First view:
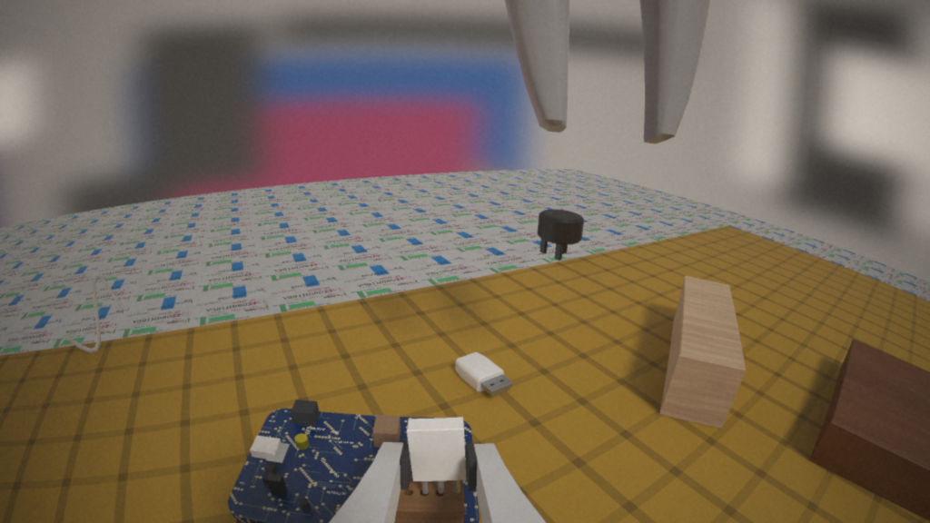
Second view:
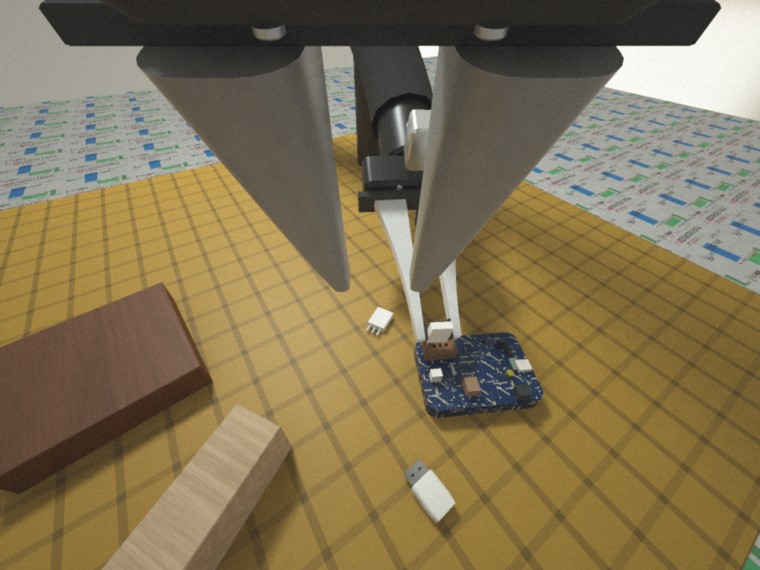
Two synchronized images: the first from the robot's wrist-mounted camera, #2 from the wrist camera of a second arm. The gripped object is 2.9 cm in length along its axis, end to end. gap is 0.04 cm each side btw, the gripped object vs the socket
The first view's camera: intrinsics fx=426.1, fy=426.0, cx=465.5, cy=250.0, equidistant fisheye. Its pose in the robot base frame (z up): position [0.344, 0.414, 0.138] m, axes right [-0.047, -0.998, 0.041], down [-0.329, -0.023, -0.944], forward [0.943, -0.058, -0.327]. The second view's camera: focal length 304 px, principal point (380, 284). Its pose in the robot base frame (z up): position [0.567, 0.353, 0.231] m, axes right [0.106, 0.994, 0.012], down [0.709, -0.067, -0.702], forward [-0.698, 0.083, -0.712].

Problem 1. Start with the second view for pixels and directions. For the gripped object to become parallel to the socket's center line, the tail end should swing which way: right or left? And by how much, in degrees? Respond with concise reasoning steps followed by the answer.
Leading end at (433, 343)
20 mm back along its center line: (439, 331)
If it were straight, that would be at (437, 328)
The difference has a component of 2.9 px right
At about 1.35 px/mm, that's 2.9 / 1.35 = 2.1 mm
Its tail end leans asin(2.1 / 20) = 6° that way, so its leading end points left
=> 6 degrees left
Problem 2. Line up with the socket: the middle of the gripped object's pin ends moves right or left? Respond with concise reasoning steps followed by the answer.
Leading end at (433, 343), socket at (440, 345)
Gap along the axis ≈ 1.7 mm
Pushed straight in, it lands at (433, 345)
Its miss has a component of 6.9 px left
Scale that way ≈ 1.27 px/mm
Offset = 6.9 / 1.27 = 5.4 mm
=> right
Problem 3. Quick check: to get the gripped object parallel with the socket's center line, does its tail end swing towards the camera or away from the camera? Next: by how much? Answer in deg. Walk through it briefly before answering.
If it were straight, the gripped object would be seen about 35° from end-on
It's seen about 31° from end-on
Its tail end leans 35 - 31 = 4° towards the camera, so its leading end points away from the camera
=> 4 degrees away
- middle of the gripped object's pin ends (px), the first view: (441, 491)
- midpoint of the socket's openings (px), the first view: (424, 492)
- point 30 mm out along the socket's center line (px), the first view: (422, 428)
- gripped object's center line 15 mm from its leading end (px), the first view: (438, 458)
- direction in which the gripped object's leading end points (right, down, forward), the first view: [0.03, 0.97, 0.22]
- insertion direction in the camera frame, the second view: [-0.01, 0.70, 0.71]
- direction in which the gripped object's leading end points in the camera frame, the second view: [-0.09, 0.62, 0.78]
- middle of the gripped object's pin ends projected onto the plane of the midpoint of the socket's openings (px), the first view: (441, 494)
